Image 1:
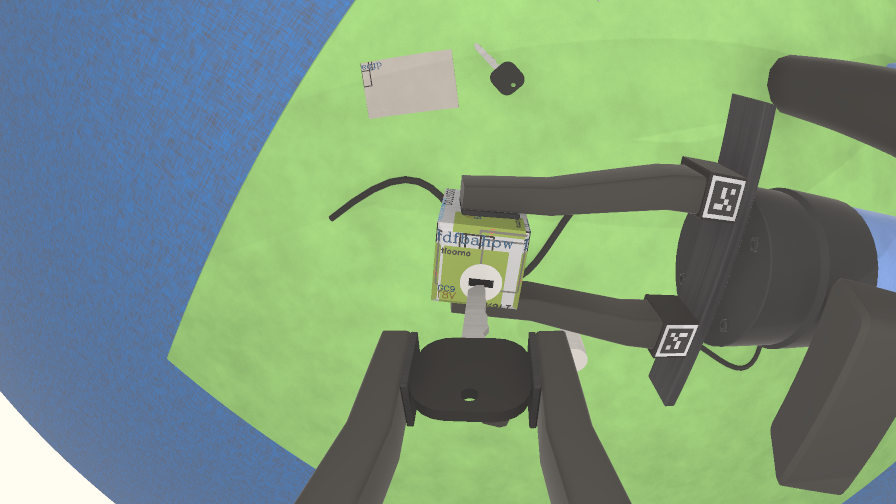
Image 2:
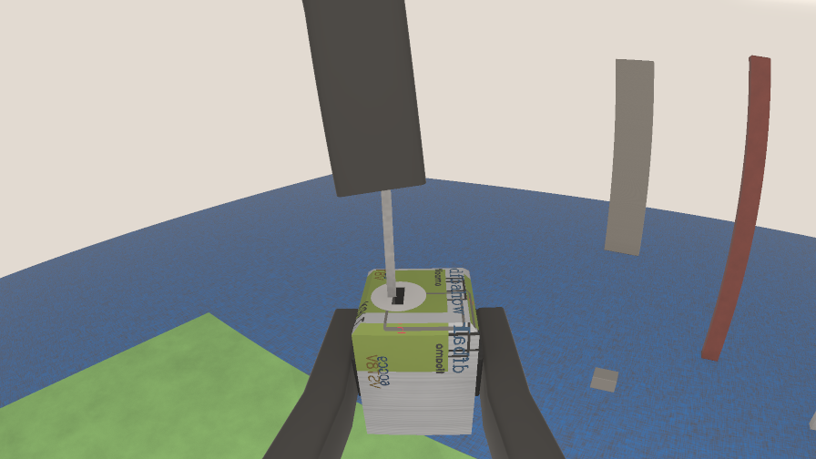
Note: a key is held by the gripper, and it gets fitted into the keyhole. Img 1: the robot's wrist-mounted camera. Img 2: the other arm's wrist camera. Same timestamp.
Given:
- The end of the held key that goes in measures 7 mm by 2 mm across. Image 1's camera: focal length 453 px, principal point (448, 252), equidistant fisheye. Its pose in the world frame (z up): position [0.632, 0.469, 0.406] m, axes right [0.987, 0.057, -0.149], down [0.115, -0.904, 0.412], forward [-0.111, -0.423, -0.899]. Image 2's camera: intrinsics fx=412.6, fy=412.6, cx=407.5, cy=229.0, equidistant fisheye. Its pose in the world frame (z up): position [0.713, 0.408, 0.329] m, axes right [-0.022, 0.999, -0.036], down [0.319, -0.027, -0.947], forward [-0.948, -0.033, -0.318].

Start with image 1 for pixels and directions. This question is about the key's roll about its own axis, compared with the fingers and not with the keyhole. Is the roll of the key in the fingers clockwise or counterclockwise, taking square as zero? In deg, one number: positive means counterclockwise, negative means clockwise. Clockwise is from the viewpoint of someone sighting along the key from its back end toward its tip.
0

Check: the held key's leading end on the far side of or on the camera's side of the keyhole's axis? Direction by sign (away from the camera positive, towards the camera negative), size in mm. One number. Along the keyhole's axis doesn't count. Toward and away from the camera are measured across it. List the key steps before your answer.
Image 1: tip at (480, 287), keyhole at (481, 283)
Image 2: tip at (391, 294), keyhole at (398, 295)
Let g be the gap along the axis, d the offset away from image 1's camera, and s the offset to the right in image 1
s ≈ -0.2 mm
In image 1 it looks 1.4 mm out along the axis: 0.48 g + 0.88 d = 1.4
In image 2 it looks 0.3 mm out along the axis: 0.85 g - 0.53 s = 0.3
Solving: g = 0.2 mm, d = 1.5 mm
So: +1.5

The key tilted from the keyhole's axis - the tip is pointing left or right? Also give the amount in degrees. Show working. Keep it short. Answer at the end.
Tip at (480, 287)
50 mm back along its center line: (469, 400)
If it were straight, that would be at (478, 401)
The difference has a component of 8.5 px left
At about 4.67 px/mm, that's 8.5 / 4.67 = 1.8 mm
Its back end leans asin(1.8 / 50) = 2° that way, so its tip points right
So: right, 2 deg

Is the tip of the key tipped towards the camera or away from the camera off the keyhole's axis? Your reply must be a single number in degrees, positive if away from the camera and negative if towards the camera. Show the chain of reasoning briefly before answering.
Tip at (480, 287)
50 mm back along its center line: (469, 400)
If it were straight, that would be at (478, 401)
The difference has a component of 1.1 px towards the camera
At about 3.31 px/mm, that's 1.1 / 3.31 = 0.3 mm
Its back end leans asin(0.3 / 50) = 0° that way
So: 0

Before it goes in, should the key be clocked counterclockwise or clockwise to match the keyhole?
clockwise

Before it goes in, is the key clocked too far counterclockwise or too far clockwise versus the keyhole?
counterclockwise
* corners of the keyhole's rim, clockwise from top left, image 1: (469, 277), (494, 280), (492, 288), (468, 285)
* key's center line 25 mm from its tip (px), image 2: (385, 191)
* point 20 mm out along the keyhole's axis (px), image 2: (393, 215)
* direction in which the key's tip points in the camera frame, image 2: [0.04, 0.93, 0.36]
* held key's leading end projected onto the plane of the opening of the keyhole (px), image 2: (391, 295)
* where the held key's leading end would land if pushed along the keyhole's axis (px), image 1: (480, 287)
